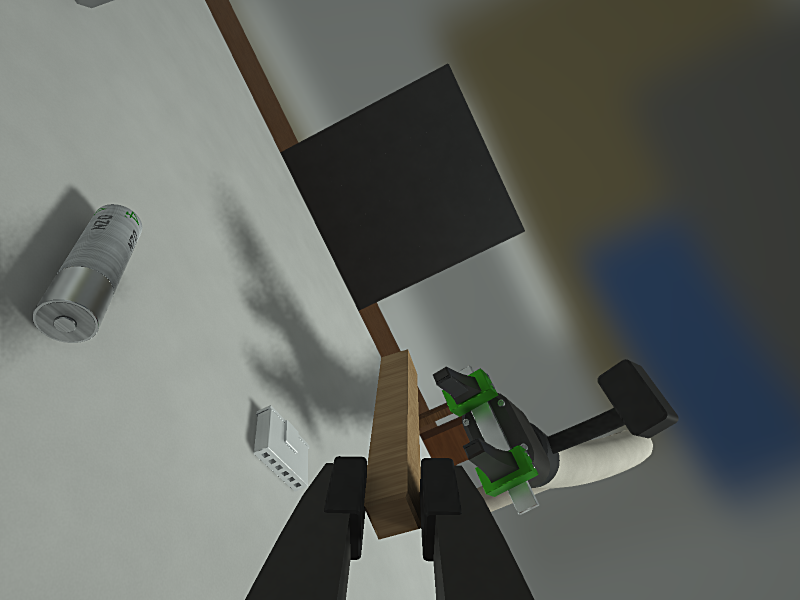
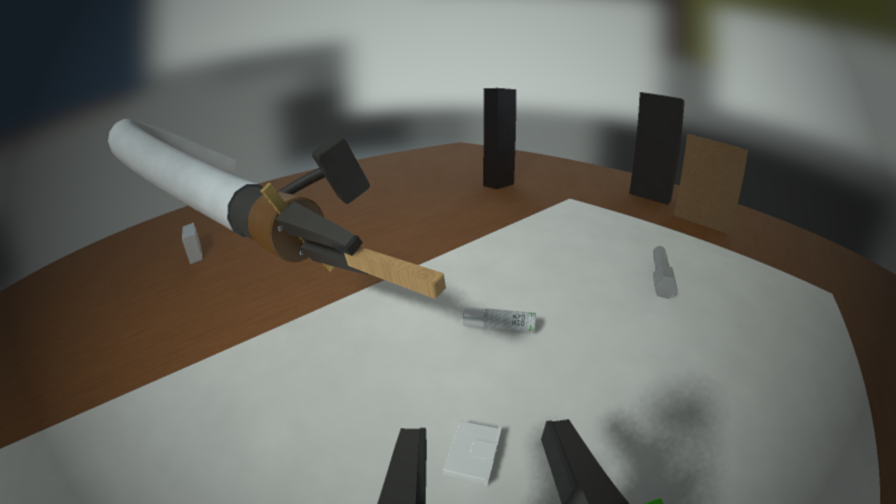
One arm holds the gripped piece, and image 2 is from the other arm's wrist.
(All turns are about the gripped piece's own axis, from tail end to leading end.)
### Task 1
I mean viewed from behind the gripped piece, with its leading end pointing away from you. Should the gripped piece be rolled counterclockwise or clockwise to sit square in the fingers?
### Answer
clockwise
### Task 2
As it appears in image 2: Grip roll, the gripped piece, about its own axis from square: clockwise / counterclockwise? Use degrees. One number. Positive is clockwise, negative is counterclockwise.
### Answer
21
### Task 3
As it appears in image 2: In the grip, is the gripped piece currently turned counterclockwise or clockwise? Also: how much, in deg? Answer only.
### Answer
clockwise, 21°
